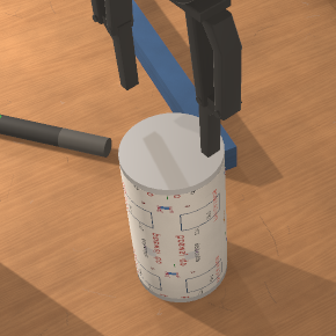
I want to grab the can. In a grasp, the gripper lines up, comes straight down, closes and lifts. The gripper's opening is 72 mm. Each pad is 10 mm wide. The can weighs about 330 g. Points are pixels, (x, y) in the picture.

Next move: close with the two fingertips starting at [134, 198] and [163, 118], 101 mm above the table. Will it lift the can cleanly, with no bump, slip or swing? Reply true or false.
false
